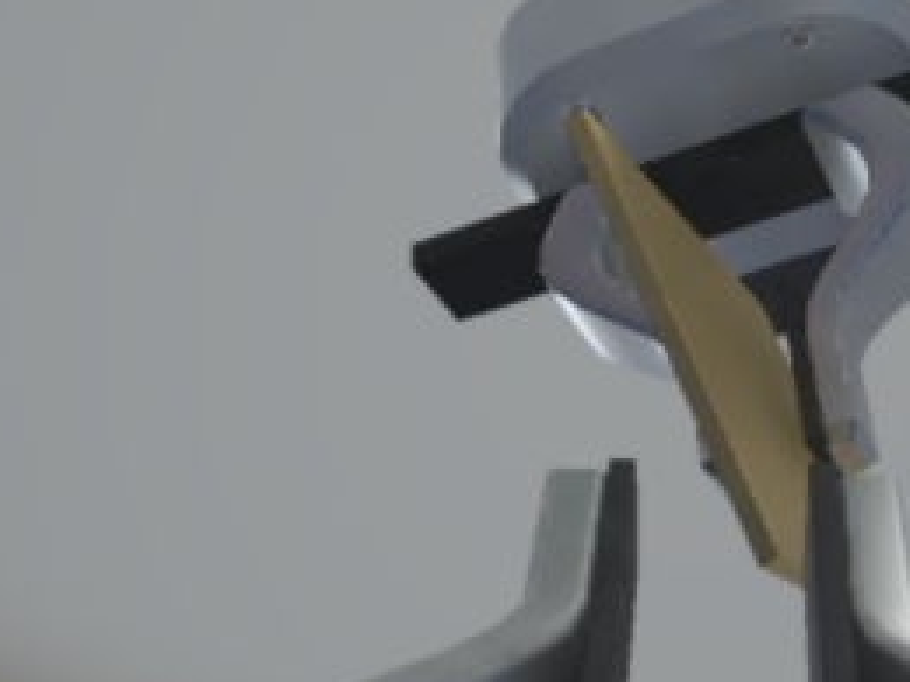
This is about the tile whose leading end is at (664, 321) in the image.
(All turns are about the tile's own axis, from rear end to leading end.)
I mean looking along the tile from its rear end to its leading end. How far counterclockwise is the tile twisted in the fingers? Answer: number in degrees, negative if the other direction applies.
-10.8
